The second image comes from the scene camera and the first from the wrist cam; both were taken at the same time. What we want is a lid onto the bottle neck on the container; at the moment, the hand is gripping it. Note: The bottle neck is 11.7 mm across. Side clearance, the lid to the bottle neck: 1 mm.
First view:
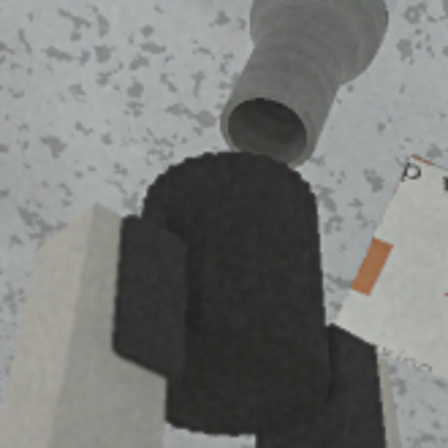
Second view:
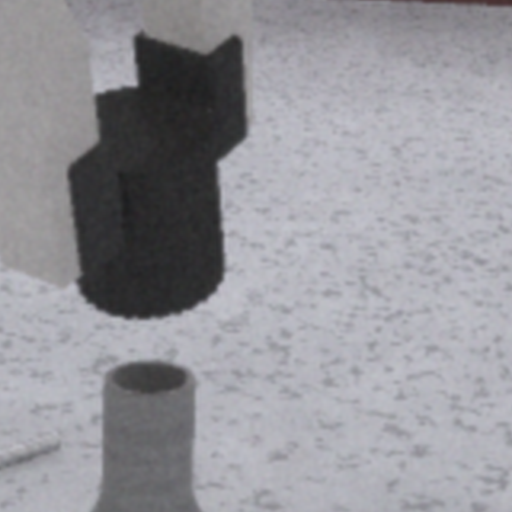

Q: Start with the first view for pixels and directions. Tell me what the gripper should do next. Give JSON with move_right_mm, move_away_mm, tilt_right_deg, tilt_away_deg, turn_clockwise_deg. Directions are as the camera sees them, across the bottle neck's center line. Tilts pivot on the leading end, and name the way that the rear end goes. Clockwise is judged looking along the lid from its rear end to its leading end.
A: {"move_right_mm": 0.2, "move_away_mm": -0.3, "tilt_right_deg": -19, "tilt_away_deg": -2, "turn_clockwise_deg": 0}
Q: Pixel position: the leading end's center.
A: [229, 210]
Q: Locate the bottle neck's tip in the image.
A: [267, 132]
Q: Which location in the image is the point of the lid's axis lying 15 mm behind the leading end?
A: [230, 326]
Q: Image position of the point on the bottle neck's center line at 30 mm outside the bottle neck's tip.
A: [184, 313]
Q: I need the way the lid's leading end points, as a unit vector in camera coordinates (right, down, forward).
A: [0.00, -0.73, 0.69]
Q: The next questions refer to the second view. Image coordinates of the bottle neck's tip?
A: [149, 377]
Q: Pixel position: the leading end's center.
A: [150, 272]
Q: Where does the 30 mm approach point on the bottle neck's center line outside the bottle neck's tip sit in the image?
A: [155, 150]
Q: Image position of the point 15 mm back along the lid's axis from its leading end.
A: [140, 173]
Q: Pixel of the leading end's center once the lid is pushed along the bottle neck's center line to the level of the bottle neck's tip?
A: [148, 376]
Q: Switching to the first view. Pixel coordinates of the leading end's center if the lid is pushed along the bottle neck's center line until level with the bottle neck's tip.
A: [265, 133]
